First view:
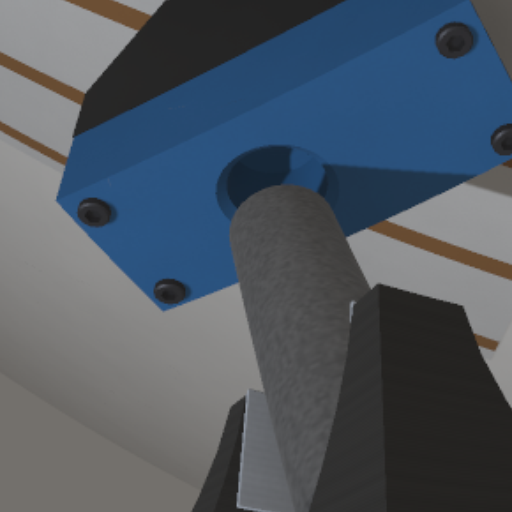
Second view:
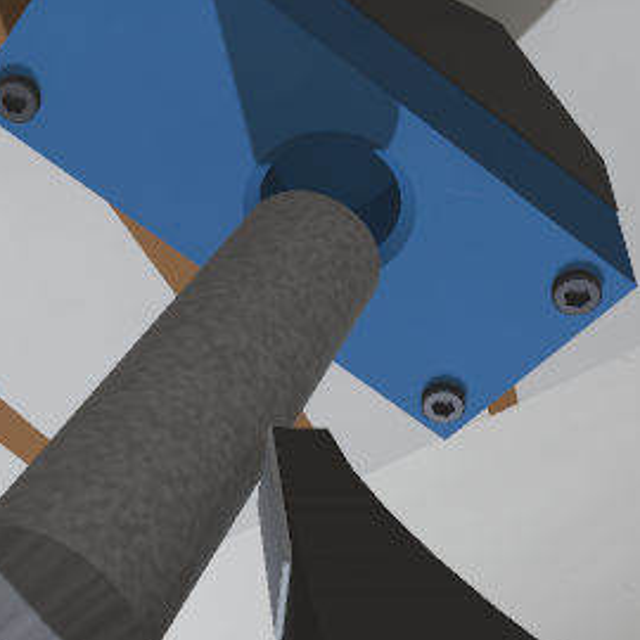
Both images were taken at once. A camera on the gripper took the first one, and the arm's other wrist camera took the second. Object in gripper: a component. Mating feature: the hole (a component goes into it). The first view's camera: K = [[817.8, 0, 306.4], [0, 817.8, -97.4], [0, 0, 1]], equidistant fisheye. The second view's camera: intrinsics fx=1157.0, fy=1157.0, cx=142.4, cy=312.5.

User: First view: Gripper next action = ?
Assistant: Swing the component's rear end 8 deg left and 13 deg to the far side, pivoting on its leading end. Move the component 1.7 mm to the far side. Then guide it straight in.
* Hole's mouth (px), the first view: (277, 192)
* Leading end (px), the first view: (282, 231)
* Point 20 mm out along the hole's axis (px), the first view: (282, 267)
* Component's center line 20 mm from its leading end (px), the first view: (304, 293)
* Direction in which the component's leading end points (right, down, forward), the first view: [-0.19, -0.12, 0.97]
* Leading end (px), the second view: (308, 258)
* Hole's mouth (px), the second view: (328, 209)
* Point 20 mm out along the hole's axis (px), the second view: (317, 288)
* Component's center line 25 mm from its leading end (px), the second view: (232, 361)
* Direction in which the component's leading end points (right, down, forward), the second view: [0.44, -0.49, 0.75]
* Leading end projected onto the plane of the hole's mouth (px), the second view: (315, 210)
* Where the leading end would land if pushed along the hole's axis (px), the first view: (280, 186)
